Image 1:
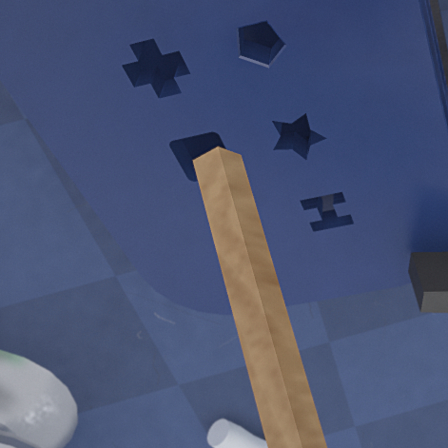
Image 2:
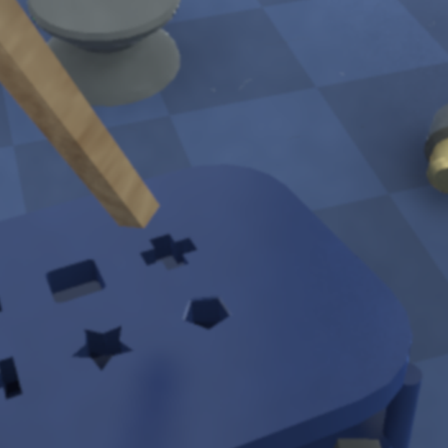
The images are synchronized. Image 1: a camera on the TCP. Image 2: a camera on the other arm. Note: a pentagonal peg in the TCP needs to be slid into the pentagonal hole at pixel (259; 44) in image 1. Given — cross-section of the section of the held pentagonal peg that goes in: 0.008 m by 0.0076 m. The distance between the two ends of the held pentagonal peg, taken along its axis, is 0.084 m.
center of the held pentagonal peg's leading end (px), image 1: (216, 162)
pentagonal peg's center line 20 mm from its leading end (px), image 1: (245, 266)
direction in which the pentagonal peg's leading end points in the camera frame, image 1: [-0.31, -0.87, 0.38]
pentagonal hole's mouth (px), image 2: (206, 311)
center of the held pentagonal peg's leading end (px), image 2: (137, 210)
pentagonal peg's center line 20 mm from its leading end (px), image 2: (85, 142)
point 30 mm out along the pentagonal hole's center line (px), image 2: (195, 174)
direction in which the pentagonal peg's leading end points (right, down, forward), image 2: [0.38, 0.50, 0.78]
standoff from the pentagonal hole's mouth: 2.04 cm
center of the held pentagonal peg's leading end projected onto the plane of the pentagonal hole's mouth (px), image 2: (150, 296)
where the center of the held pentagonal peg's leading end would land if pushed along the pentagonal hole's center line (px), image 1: (232, 93)
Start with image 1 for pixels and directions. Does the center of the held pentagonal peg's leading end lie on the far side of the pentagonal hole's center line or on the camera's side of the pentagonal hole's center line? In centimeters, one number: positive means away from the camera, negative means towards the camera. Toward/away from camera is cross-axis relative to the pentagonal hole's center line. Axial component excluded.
1.14
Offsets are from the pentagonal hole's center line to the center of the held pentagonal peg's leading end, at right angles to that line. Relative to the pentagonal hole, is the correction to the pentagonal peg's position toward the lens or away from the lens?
Toward the lens
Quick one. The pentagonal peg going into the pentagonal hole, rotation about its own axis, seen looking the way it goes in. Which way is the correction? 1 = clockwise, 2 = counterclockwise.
1
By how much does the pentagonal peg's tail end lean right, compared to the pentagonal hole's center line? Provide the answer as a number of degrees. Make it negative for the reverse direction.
22
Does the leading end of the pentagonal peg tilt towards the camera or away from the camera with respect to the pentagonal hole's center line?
towards
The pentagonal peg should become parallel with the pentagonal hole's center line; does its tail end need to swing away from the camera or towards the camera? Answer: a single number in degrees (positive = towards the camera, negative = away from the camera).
13
